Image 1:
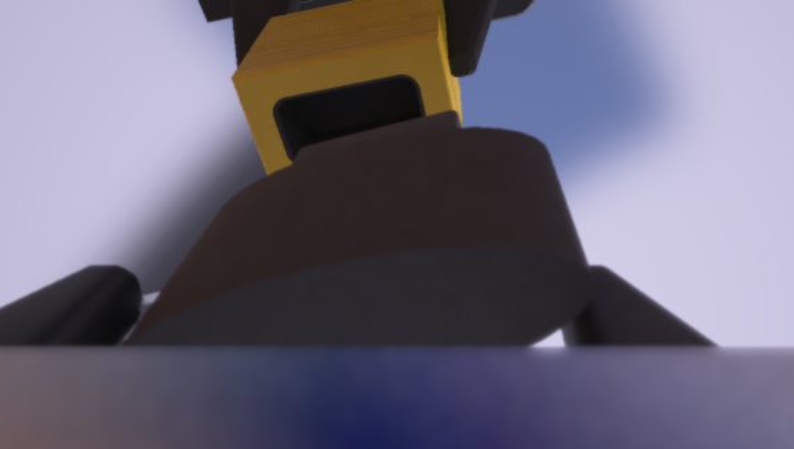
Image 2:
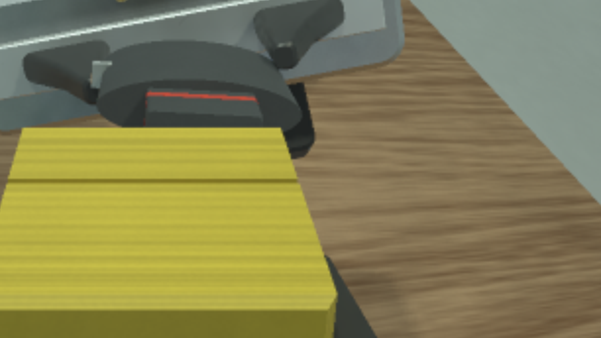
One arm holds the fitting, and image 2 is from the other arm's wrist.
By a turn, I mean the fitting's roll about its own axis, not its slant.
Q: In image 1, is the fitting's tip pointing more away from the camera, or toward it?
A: away
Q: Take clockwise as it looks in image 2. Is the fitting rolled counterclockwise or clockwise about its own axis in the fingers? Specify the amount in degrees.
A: clockwise, 14 deg
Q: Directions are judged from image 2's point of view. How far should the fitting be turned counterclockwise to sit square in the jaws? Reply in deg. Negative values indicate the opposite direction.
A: 14
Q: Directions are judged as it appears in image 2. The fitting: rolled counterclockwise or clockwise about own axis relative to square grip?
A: clockwise
